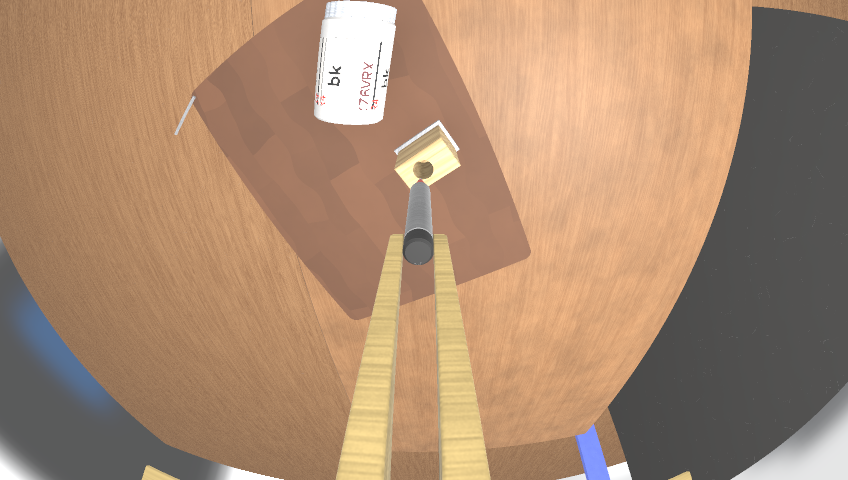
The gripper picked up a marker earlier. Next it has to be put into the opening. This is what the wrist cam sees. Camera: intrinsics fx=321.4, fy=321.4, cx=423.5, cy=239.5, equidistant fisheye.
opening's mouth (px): (423, 169)
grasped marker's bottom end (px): (420, 178)
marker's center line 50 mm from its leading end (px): (419, 204)
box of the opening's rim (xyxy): [412, 160, 433, 179]
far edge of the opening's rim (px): (423, 179)
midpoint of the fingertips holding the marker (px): (418, 237)
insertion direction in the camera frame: [0.00, -0.54, 0.84]
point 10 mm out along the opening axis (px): (423, 174)
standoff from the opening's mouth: 33.0 mm
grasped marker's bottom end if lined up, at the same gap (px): (423, 186)
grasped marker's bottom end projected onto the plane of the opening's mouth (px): (420, 163)
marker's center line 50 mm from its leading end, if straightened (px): (419, 213)

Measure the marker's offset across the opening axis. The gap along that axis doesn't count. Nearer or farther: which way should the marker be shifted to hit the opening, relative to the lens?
Farther

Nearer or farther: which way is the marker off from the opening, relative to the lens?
Nearer

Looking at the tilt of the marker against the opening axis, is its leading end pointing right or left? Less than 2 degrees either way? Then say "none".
none

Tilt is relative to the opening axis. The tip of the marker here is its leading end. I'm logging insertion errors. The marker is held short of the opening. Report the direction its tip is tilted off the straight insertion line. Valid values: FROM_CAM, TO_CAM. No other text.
FROM_CAM

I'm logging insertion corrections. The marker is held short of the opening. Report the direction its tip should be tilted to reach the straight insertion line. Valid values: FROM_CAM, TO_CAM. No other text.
TO_CAM
